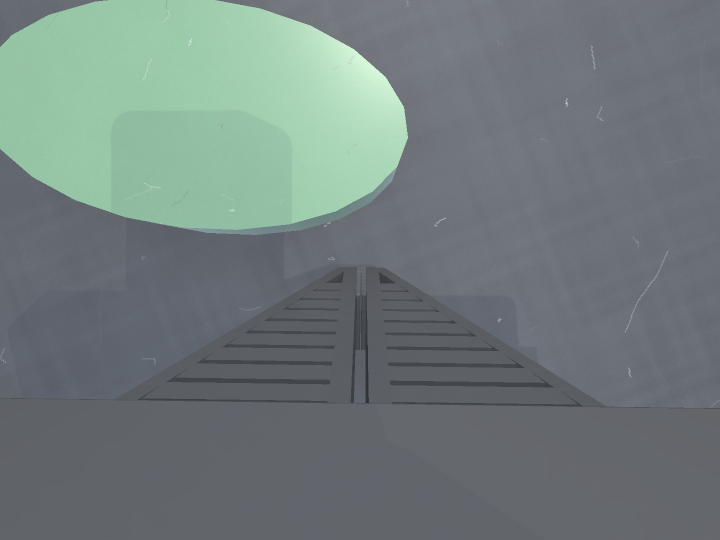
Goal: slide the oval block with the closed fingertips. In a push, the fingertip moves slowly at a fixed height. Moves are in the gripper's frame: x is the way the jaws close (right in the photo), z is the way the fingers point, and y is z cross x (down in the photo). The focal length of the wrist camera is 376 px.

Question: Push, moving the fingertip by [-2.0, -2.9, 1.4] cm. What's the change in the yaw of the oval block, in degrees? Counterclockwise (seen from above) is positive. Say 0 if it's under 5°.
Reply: 9
